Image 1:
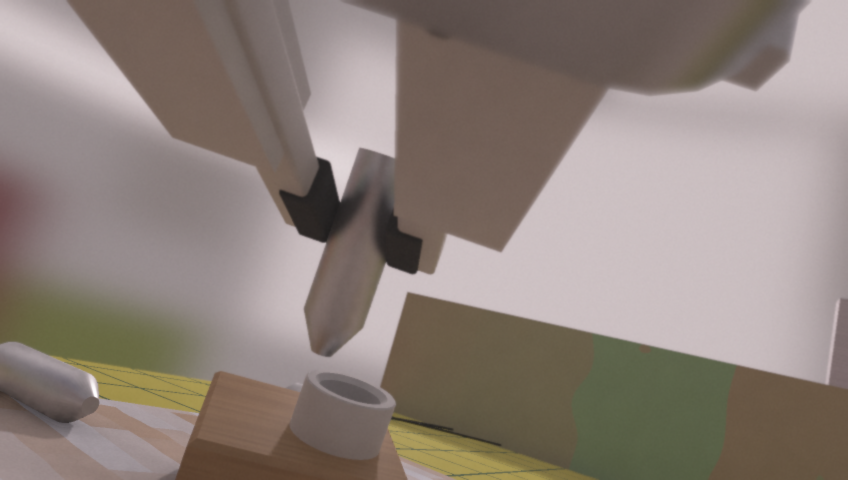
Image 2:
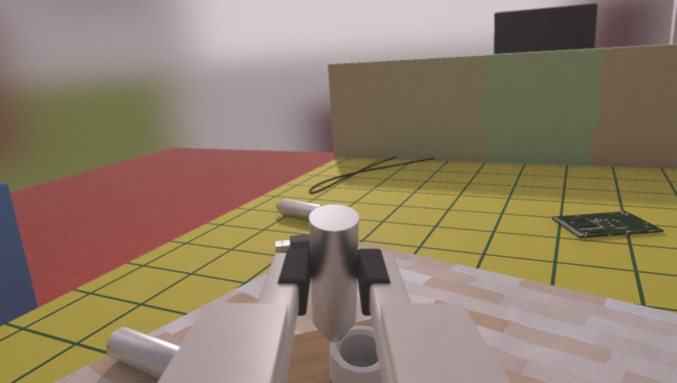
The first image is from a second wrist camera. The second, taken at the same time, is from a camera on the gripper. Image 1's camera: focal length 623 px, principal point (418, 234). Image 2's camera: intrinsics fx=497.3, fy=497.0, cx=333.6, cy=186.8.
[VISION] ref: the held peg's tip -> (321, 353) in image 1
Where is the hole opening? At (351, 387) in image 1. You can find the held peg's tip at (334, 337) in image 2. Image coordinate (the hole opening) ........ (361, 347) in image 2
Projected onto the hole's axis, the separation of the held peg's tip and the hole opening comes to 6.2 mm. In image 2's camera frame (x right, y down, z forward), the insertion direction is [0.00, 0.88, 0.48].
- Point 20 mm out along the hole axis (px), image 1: (375, 318)
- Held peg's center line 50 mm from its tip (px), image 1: (381, 179)
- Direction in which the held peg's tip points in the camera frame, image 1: [-0.33, 0.94, 0.02]
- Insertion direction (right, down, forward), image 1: [-0.33, 0.94, 0.02]
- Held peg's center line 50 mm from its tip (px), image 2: (334, 231)
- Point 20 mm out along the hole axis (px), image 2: (362, 309)
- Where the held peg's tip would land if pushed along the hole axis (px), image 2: (334, 348)
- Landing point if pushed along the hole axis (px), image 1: (313, 374)
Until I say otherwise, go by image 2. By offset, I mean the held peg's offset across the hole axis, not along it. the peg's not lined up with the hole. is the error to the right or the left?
to the left
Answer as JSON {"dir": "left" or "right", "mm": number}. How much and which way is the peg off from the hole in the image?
{"dir": "left", "mm": 10.9}
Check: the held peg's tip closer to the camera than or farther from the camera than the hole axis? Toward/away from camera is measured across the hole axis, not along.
Closer
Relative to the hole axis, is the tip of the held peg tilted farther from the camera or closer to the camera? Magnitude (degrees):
0°
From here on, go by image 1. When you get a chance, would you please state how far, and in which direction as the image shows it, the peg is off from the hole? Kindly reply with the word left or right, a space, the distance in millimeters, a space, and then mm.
left 10.9 mm
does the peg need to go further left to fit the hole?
no
